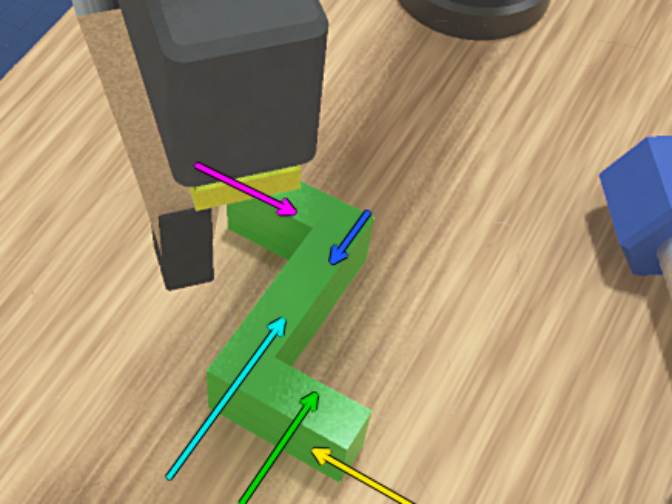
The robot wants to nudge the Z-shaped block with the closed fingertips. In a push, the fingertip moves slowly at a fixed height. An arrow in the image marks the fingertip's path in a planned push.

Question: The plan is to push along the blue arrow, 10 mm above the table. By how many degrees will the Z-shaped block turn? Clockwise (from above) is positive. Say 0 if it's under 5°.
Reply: 0
